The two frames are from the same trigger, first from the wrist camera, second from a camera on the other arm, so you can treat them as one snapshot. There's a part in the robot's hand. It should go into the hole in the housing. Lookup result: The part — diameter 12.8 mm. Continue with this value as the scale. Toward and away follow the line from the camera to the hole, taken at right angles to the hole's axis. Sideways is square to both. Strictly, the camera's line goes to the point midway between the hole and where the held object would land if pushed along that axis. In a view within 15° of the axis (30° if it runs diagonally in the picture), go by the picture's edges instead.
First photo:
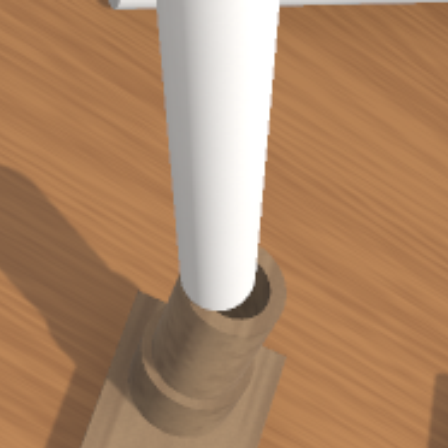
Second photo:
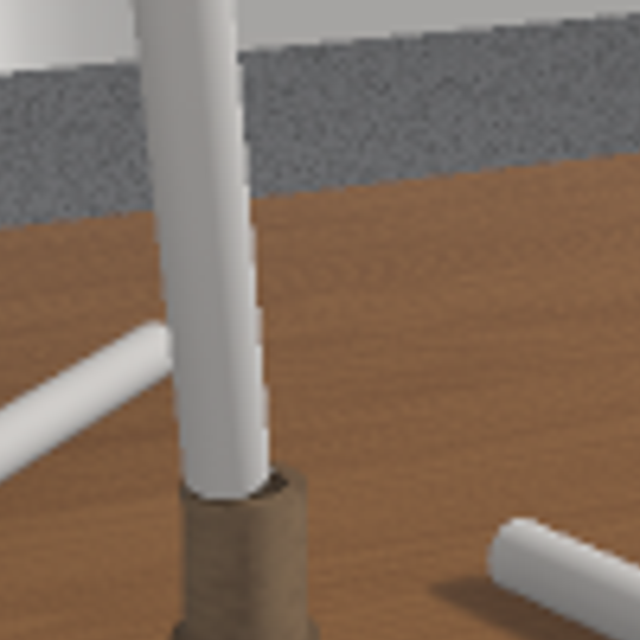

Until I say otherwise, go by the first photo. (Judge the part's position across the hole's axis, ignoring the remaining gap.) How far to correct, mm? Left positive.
-3.5 mm
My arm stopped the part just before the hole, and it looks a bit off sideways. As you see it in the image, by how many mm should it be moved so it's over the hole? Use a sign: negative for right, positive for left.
-3.5 mm
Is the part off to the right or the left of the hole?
It's off to the left.
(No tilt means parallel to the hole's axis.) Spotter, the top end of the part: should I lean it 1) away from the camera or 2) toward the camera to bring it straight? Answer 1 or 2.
1
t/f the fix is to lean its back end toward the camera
false
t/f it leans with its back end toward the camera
true
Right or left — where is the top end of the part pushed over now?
It is pushed over to the left.
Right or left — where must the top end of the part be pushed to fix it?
It must be pushed to the right.
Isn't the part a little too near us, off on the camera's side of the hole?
Yes
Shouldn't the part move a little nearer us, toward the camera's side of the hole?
No
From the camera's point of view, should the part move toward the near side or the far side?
Toward the far side.
